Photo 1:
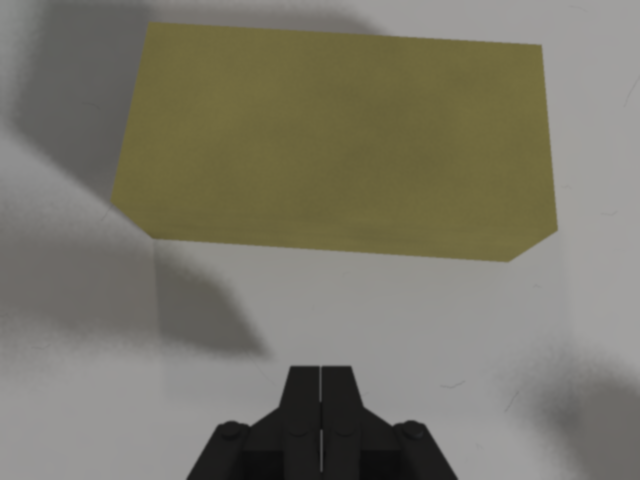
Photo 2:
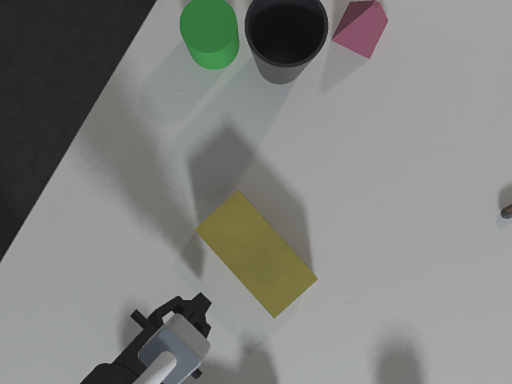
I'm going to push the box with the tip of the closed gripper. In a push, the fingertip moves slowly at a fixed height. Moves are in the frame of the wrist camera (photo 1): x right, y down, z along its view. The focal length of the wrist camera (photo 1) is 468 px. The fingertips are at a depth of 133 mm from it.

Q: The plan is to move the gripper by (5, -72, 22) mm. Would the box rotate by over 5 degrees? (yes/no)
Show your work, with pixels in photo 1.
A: The push goes from (320, 391) to (335, 151).
In photo 1, it goes mostly up.
The center of mass is at (336, 147).
The push's line passes through the center of mass.
Pushing up, through the center of mass, slides it with almost no turn.
Answer: no

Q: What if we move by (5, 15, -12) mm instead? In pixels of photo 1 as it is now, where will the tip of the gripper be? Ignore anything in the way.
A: (340, 464)
